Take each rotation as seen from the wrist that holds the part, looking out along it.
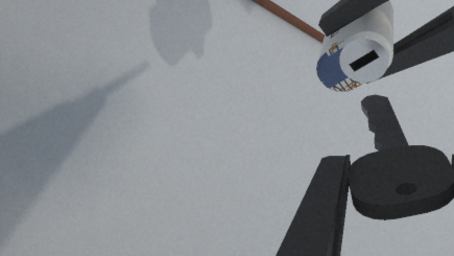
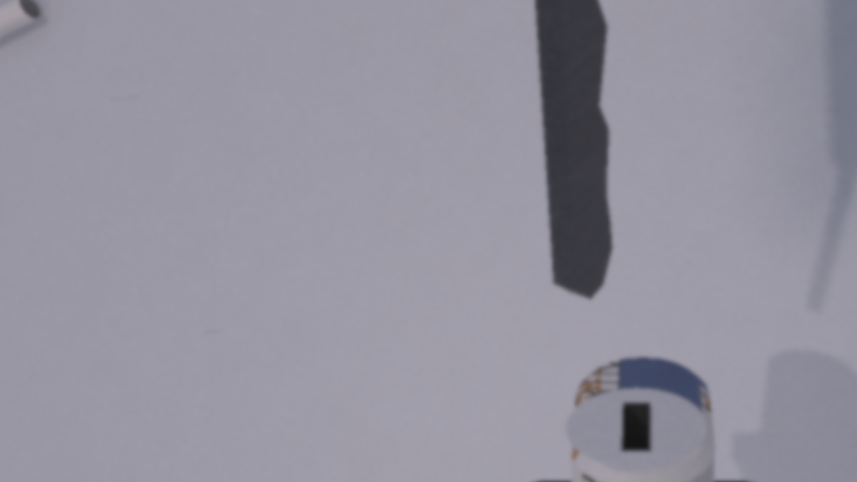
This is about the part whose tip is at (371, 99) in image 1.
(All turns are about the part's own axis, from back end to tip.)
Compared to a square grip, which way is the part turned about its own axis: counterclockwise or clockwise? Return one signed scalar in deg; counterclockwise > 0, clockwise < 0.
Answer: 5.6
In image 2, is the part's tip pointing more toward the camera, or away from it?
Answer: Away
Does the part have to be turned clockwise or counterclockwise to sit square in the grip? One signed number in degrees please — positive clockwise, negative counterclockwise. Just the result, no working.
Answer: 5.6
